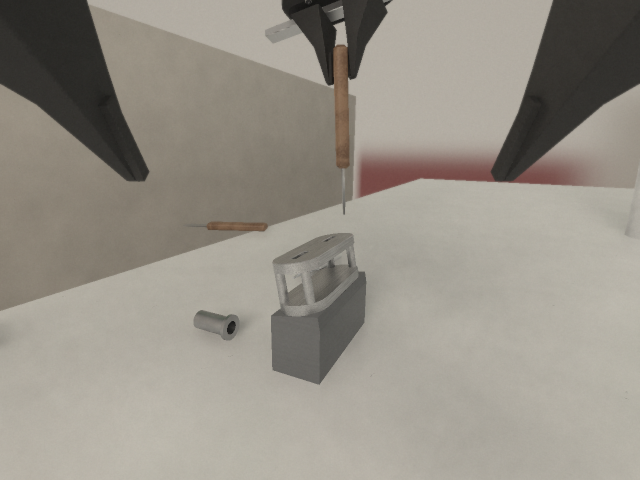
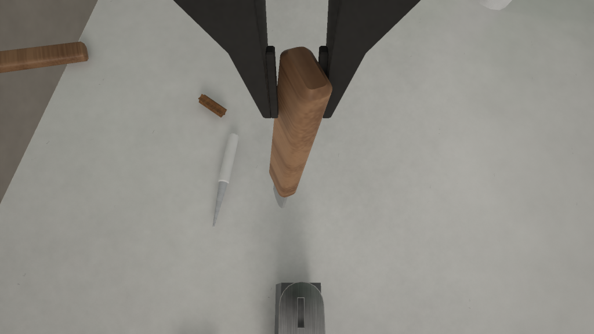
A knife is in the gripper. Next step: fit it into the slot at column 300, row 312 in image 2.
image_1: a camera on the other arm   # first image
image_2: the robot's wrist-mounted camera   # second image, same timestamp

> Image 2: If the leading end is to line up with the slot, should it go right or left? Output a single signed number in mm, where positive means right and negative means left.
14

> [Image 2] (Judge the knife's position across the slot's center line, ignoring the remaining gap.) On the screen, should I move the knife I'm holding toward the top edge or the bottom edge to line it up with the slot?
bottom

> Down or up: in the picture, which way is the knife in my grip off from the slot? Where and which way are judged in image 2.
up

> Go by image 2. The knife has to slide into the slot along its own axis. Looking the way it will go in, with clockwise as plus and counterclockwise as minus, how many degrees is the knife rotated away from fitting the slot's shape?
-25°

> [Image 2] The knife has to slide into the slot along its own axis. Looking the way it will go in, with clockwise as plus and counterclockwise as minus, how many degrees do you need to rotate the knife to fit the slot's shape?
+25°

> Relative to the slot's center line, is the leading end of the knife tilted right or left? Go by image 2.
Left

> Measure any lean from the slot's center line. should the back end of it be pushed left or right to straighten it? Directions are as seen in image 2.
left

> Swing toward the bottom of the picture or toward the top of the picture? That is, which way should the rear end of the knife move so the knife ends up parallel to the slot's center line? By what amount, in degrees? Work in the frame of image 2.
0°

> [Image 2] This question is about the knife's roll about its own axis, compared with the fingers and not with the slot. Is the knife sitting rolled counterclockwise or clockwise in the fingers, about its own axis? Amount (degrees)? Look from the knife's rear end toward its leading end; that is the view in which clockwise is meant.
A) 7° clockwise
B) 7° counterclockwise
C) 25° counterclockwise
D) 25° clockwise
C
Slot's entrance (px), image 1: (329, 238)
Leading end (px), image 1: (343, 214)
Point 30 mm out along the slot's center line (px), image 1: (321, 190)
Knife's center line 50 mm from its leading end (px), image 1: (342, 149)
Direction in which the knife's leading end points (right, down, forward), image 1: [0.04, 0.97, 0.22]
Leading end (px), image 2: (277, 202)
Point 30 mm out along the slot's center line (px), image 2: (301, 315)
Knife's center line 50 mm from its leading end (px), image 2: (284, 171)
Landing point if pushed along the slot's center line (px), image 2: (278, 204)
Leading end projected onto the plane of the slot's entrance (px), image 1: (345, 221)
